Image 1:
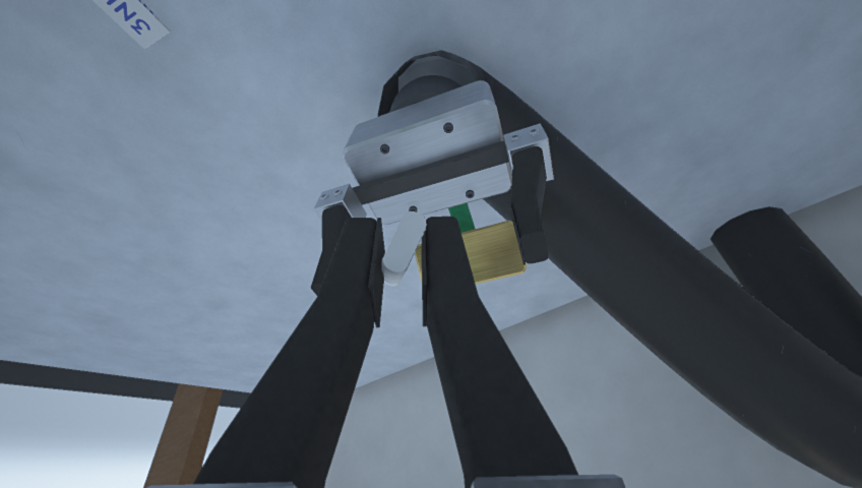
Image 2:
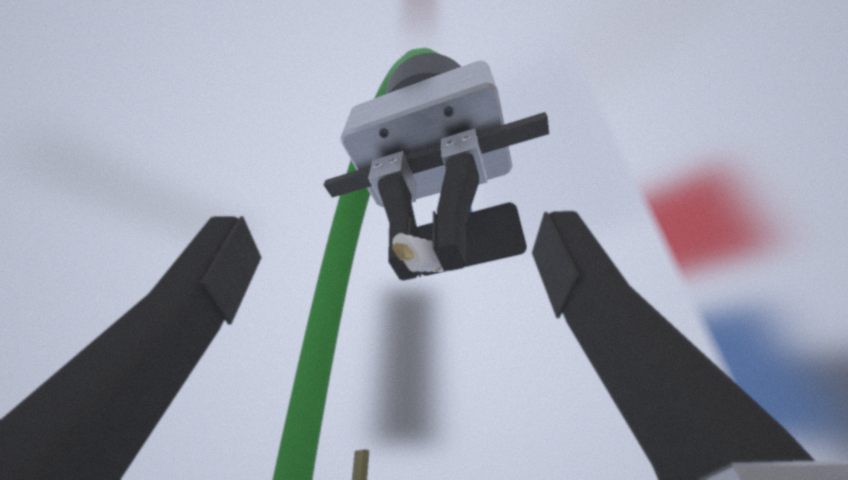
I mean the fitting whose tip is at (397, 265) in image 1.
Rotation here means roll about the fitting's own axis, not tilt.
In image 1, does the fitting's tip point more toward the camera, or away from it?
away
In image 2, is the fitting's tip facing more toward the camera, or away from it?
toward
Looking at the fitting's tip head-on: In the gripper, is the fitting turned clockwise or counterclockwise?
counterclockwise
